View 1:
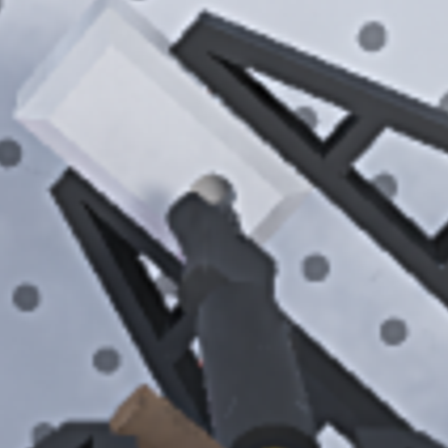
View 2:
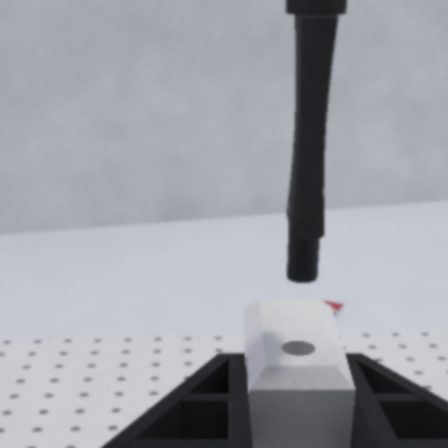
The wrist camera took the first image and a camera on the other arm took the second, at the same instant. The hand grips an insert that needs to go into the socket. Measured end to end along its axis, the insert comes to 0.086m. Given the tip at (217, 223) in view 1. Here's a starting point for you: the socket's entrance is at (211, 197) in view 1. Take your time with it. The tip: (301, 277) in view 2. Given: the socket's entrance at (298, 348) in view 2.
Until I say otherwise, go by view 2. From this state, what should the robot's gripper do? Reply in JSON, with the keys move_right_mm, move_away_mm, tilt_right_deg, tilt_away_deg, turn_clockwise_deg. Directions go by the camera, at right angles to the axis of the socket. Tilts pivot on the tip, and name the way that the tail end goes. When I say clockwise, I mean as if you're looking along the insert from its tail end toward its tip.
{"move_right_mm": 0.0, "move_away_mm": 0.0, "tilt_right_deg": 0, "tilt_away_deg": 0, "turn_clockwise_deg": 0}
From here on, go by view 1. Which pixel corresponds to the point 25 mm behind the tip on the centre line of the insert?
(234, 301)
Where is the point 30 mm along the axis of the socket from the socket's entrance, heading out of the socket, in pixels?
(230, 283)
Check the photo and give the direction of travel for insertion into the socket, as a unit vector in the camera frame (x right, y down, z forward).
[-0.02, -0.37, 0.93]
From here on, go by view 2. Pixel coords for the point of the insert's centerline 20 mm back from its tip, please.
(310, 116)
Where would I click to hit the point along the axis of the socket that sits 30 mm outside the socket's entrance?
(310, 117)
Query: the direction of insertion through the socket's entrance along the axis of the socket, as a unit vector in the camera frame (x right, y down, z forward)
[0.00, 0.87, 0.49]
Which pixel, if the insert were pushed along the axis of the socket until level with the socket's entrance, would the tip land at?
(298, 348)
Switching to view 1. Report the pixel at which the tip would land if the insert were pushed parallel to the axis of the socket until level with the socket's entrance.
(211, 197)
